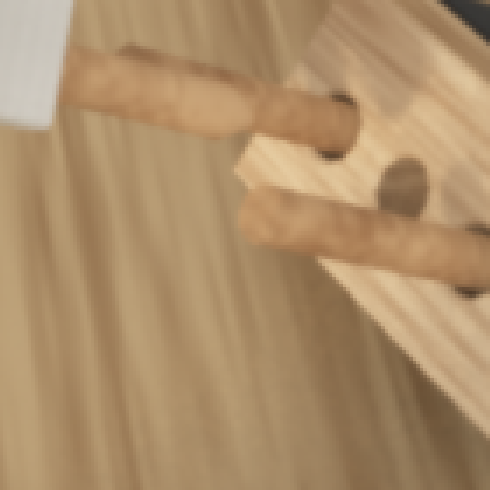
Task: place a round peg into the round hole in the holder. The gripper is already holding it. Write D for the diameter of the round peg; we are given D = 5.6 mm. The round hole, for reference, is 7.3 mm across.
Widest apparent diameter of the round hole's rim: 70 px
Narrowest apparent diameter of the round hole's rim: 52 px
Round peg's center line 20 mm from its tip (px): (81, 77)
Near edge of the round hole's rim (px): (425, 197)
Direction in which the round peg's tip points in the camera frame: [0.78, 0.23, 0.59]
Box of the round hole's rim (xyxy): [373, 156, 426, 225]
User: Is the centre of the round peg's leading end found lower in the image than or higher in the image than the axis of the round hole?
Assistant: Higher
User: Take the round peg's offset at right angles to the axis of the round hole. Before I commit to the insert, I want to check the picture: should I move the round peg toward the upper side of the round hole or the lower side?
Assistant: Move it toward the lower side in the picture.
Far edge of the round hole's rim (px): (374, 184)
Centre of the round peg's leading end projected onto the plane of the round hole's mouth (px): (407, 159)
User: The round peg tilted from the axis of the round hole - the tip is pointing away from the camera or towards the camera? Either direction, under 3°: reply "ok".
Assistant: Towards
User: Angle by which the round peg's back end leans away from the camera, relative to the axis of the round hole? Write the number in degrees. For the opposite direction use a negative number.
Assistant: 7
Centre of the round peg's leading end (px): (247, 117)
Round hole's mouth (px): (399, 190)
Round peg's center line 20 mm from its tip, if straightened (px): (96, 78)
